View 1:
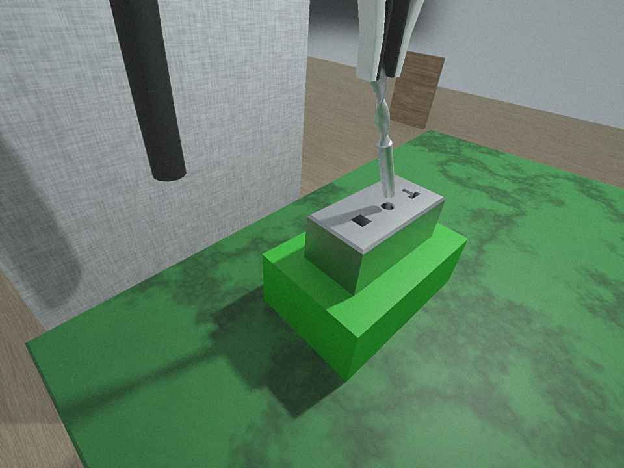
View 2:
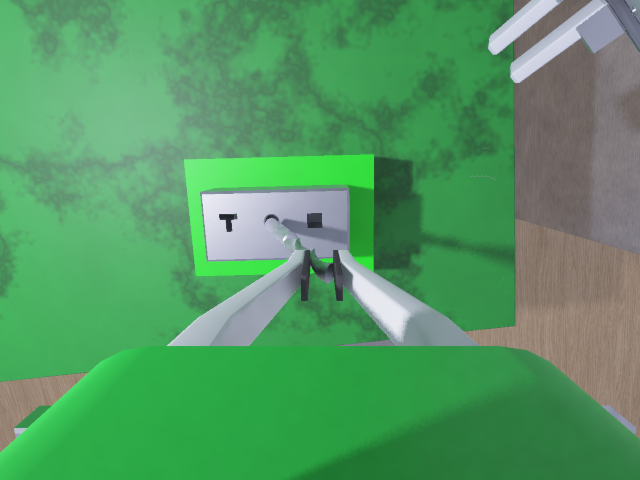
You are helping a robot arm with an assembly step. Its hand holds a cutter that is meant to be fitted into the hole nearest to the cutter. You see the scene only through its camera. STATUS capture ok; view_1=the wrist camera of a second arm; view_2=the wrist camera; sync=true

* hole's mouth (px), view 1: (387, 205)
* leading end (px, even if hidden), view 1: (389, 194)
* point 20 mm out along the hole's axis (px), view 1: (393, 181)
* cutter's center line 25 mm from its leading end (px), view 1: (386, 167)
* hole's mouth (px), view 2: (271, 221)
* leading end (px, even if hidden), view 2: (271, 224)
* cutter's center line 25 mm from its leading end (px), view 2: (281, 233)
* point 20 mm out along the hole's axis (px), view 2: (267, 226)
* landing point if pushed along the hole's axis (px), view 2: (273, 222)
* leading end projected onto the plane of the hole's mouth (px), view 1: (386, 206)

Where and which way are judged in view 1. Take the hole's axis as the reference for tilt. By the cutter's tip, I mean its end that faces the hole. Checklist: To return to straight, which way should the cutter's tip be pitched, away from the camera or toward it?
The tip should be pitched 17° toward the camera.

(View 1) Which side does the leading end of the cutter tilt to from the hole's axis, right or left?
right

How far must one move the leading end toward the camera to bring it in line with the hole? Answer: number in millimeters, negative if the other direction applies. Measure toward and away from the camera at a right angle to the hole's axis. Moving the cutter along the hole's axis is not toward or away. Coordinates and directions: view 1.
-1

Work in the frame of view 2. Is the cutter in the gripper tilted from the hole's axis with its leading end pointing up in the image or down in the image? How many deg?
3 deg up

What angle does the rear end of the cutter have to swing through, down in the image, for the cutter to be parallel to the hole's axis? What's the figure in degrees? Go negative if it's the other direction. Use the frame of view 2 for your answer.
-3
